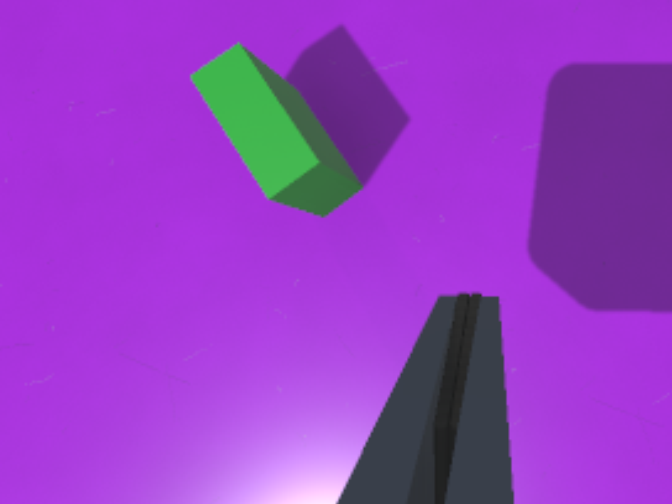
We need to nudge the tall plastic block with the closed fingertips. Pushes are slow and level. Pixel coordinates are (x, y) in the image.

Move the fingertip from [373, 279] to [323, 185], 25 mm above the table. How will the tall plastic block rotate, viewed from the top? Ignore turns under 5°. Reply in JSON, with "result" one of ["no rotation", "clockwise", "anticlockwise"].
{"result": "no rotation"}
